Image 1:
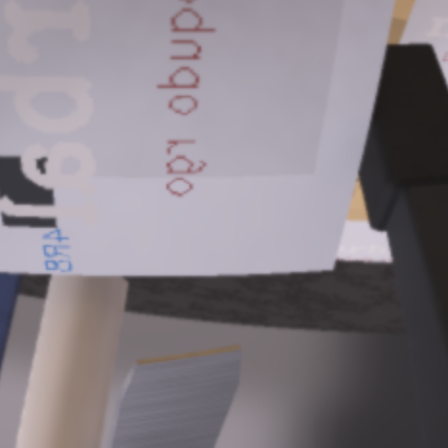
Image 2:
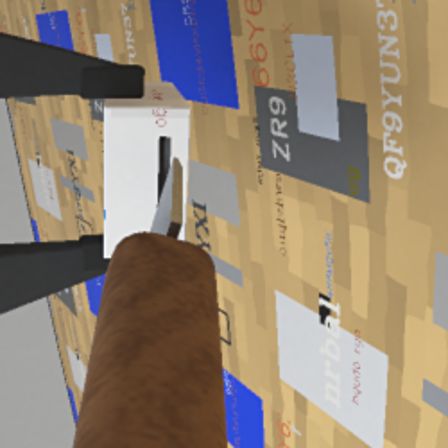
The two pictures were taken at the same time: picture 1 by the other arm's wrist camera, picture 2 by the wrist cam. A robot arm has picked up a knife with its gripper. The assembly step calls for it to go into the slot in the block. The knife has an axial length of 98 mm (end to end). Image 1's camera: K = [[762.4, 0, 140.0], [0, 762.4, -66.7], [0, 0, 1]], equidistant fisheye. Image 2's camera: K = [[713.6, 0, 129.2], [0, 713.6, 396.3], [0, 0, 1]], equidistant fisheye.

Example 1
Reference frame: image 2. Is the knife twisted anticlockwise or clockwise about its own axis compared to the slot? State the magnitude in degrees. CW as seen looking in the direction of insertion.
clockwise, 14°
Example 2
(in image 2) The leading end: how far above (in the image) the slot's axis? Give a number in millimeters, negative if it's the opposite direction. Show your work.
Leading end at [164, 192], slot at [164, 175]
Gap along the axis ≈ 31.0 mm
Pushed straight in, it lands at [154, 156]
Its miss has a component of 18.9 px toward the top of the picture
Scale that way ≈ 4.32 px/mm
Offset = 18.9 / 4.32 = 4.4 mm
Final answer: 4.4
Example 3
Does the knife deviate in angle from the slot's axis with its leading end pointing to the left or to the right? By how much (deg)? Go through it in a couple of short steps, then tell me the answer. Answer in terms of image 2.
Leading end at [164, 192]
50 mm back along its center line: [154, 348]
If it were straight, that would be at [195, 304]
The difference has a component of 38.9 px to the left
At about 8.39 px/mm, that's 38.9 / 8.39 = 4.6 mm
Its tail end leans asin(4.6 / 50) = 5° that way, so its leading end points to the right
Final answer: right, 5°
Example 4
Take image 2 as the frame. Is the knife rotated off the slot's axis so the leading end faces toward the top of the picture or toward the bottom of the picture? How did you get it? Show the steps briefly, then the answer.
Leading end at [164, 192]
50 mm back along its center line: [154, 348]
If it were straight, that would be at [195, 304]
The difference has a component of 45.7 px toward the bottom of the picture
At about 7.58 px/mm, that's 45.7 / 7.58 = 6.0 mm
Its tail end leans asin(6.0 / 50) = 7° that way, so its leading end points toward the top of the picture
Final answer: up
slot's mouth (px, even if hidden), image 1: [160, 178]
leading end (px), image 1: [189, 355]
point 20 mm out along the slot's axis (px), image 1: [157, 293]
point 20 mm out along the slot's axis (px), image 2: [171, 199]
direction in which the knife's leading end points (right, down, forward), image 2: [0.06, -0.62, 0.78]
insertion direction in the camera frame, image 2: [-0.03, -0.52, 0.85]
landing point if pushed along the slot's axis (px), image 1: [204, 193]
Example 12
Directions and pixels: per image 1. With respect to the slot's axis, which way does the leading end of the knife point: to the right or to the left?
right
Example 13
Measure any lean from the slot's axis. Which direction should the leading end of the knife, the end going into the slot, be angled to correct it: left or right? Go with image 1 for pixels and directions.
left
